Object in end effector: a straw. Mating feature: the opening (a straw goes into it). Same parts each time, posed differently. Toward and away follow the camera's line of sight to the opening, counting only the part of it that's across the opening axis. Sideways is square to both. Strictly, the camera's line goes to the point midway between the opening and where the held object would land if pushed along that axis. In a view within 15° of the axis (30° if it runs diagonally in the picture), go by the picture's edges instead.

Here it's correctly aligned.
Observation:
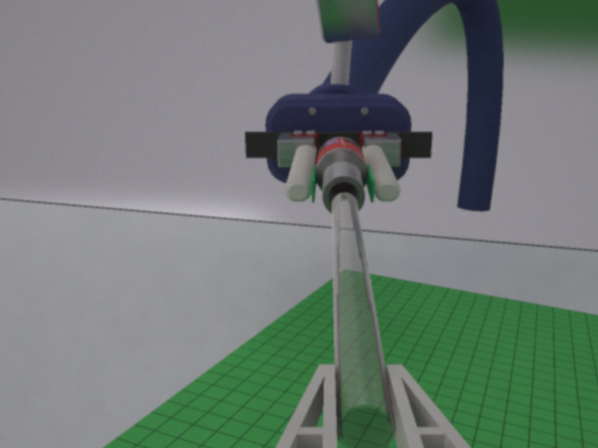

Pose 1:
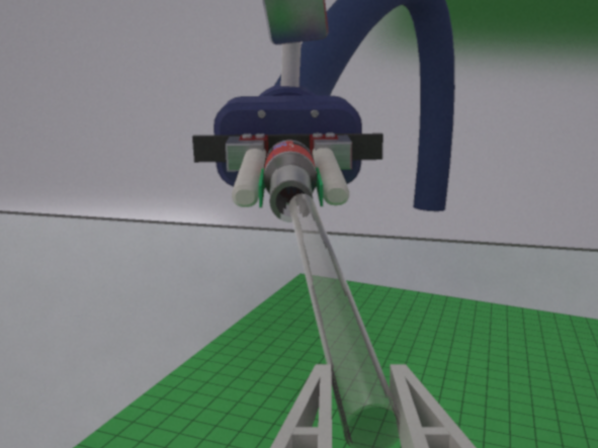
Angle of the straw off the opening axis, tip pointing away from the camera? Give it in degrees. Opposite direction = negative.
0

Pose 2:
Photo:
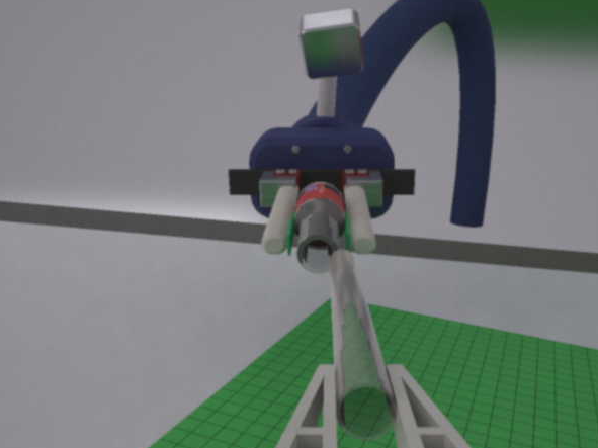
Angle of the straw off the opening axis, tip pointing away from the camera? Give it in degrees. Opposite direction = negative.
11
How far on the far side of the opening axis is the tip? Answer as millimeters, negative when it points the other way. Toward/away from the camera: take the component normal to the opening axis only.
0

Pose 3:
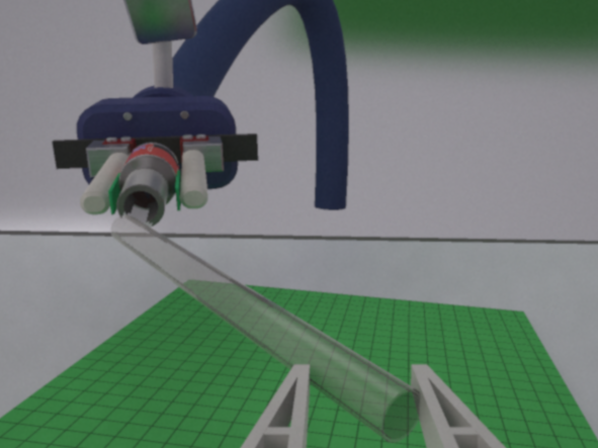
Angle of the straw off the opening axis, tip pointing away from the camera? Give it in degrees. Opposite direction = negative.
11
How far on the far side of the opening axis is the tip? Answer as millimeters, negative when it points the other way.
4

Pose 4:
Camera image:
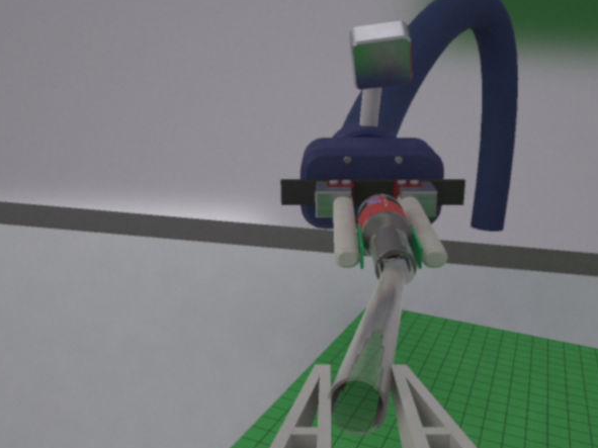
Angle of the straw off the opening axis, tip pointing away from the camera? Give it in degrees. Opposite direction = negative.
16
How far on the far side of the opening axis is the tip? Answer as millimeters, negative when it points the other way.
-2
